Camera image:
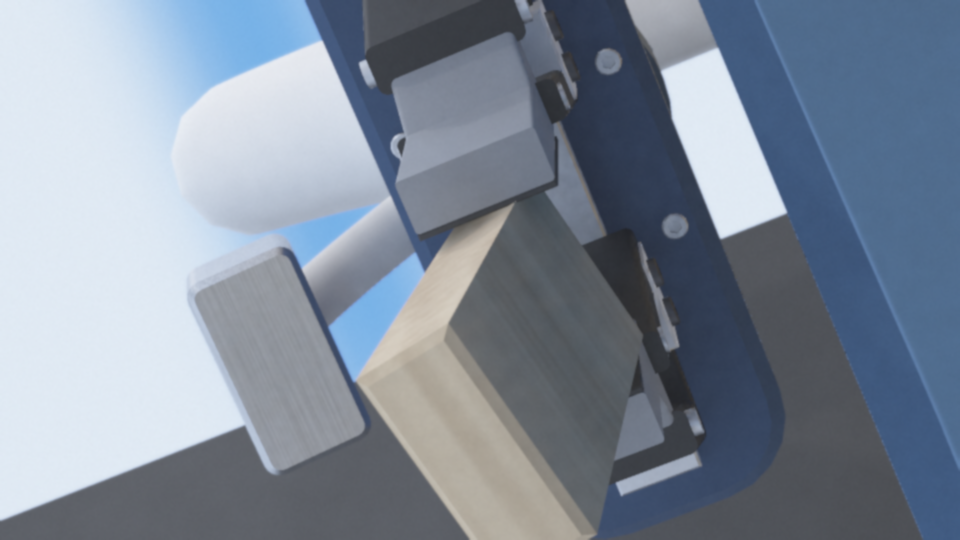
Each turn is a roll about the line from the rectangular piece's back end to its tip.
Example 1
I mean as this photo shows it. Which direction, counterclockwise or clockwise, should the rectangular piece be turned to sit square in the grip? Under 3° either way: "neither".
clockwise
